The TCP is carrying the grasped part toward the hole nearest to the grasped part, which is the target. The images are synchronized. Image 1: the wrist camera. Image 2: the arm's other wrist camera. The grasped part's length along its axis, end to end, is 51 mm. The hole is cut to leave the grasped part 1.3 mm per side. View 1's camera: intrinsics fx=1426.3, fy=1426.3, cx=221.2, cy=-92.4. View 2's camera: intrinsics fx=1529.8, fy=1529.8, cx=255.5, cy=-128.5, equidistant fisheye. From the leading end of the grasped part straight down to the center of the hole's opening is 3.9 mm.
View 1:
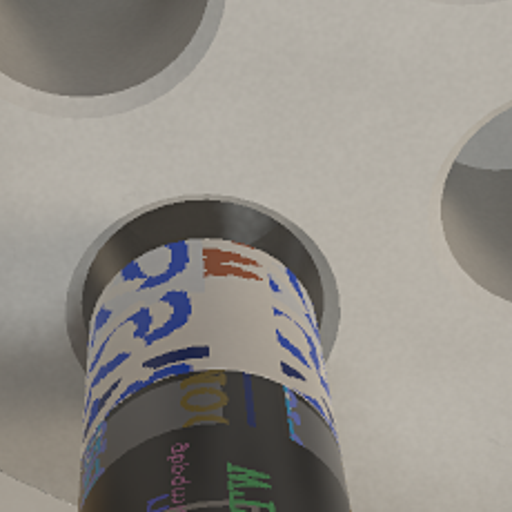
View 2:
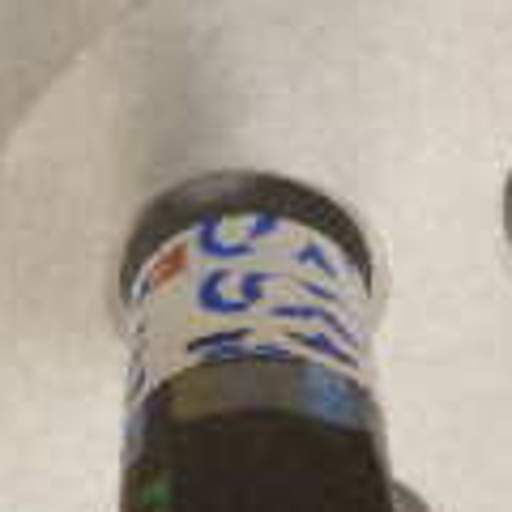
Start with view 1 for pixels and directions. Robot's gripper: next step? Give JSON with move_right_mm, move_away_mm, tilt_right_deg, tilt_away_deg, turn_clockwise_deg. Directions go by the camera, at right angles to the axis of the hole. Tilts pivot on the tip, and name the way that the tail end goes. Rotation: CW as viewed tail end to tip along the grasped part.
{"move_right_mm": 0.0, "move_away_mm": 0.0, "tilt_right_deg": -2, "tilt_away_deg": 0, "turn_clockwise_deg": 0}
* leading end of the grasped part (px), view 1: (203, 335)
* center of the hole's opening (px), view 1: (203, 314)
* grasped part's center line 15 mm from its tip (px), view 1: (208, 423)
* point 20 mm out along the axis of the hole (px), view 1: (204, 430)
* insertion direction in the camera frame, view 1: [-0.02, -0.33, 0.94]
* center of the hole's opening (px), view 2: (247, 290)
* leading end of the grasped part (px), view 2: (248, 311)
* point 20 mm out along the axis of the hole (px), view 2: (253, 403)
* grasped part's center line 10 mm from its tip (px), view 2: (250, 369)
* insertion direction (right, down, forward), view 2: [-0.04, -0.34, 0.94]
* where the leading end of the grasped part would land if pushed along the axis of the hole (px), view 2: (247, 290)
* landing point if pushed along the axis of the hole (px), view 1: (203, 314)
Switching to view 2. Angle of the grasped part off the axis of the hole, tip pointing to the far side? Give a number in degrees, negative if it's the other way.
-2
